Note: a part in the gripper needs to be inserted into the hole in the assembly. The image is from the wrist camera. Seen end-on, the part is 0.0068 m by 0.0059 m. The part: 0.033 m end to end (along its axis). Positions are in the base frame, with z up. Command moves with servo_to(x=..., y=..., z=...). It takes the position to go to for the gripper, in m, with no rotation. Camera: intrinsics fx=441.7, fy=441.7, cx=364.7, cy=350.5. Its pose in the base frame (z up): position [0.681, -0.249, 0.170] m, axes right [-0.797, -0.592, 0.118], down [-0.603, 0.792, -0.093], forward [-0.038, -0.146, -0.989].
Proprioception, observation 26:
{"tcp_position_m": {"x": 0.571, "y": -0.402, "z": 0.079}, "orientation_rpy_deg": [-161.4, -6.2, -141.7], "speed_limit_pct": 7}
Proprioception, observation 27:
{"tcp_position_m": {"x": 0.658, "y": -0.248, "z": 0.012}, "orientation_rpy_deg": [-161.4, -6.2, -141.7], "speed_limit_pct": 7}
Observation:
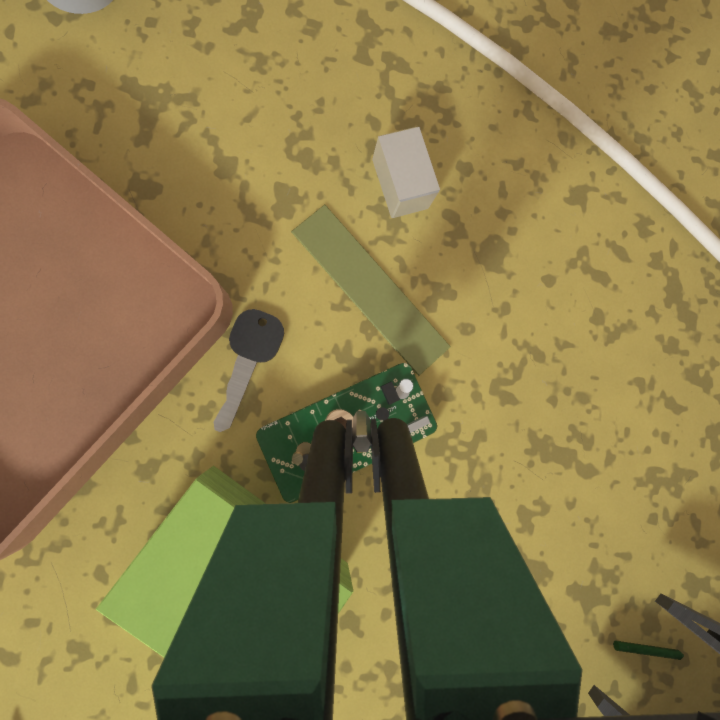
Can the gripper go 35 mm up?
servo_to(x=0.658, y=-0.248, z=0.047)
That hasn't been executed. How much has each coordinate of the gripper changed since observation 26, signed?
{"x": 0.087, "y": 0.154, "z": -0.067}
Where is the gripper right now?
{"x": 0.658, "y": -0.248, "z": 0.012}
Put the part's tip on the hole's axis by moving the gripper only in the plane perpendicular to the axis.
servo_to(x=0.662, y=-0.241, z=0.012)
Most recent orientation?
[-161.4, -6.2, -141.7]
